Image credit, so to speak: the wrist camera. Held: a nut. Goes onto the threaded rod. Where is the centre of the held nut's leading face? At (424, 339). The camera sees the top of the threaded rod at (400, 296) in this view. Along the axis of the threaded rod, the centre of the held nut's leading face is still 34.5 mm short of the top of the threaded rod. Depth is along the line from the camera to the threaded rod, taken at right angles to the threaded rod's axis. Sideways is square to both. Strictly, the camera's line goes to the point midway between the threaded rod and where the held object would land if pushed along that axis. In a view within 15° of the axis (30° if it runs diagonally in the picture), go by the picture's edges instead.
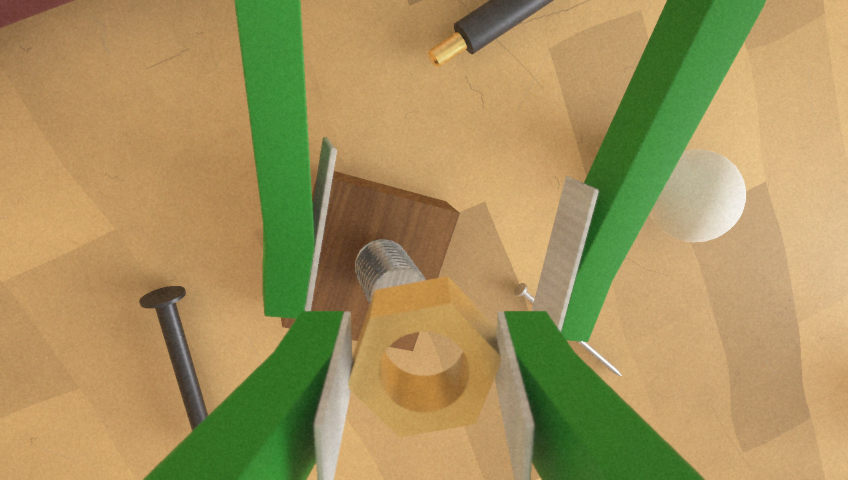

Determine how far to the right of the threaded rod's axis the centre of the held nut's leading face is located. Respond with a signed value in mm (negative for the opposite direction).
-0.4

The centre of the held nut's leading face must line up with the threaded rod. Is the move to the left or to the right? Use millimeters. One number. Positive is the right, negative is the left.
0.4

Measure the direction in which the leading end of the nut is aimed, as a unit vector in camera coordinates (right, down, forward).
[0.00, -0.32, 0.95]

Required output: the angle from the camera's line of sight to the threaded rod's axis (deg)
26

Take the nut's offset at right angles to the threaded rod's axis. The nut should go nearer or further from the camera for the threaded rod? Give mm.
Further, 5.8 mm.

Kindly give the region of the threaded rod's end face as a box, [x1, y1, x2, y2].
[372, 270, 427, 322]

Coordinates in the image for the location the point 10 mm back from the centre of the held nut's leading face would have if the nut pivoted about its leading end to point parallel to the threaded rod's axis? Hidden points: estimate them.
(437, 362)

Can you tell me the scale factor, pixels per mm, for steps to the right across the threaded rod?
3.9

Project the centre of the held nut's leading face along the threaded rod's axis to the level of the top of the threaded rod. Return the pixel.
(388, 279)

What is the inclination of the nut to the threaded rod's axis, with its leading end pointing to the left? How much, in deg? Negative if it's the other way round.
-14

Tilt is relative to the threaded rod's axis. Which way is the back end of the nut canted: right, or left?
It's canted left.
